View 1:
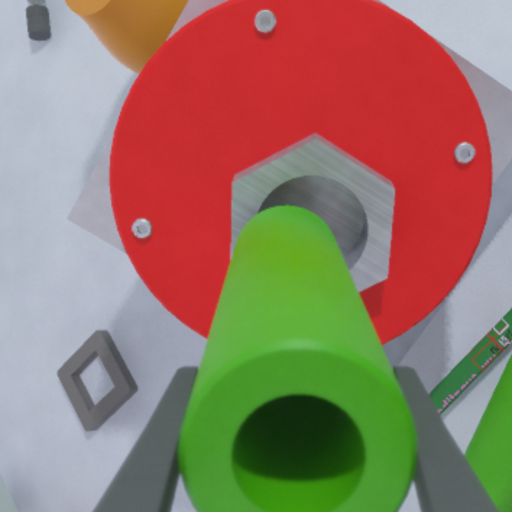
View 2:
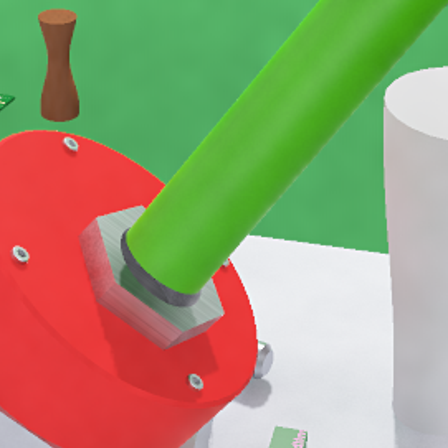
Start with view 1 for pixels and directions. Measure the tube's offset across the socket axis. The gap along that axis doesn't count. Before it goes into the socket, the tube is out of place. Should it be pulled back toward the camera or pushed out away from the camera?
Pulled back
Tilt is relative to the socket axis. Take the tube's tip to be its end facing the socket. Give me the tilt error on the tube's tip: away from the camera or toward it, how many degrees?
Away from the camera, 8°
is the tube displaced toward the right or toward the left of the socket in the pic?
toward the left
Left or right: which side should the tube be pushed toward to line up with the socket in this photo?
right
